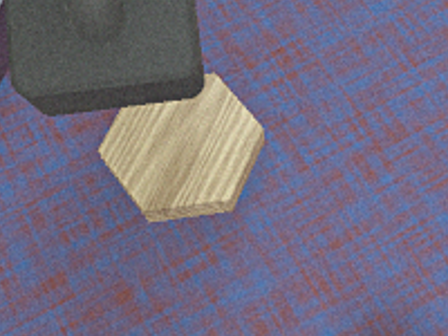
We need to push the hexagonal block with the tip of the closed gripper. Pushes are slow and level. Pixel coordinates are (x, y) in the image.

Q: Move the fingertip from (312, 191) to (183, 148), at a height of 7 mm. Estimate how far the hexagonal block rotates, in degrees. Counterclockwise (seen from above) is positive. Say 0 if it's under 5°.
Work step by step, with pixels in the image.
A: In the image, it goes mostly left.
The center of mass is at (183, 145).
The push's line passes through the center of mass.
Pushing left, through the center of mass, slides it with almost no turn.
Answer: 0
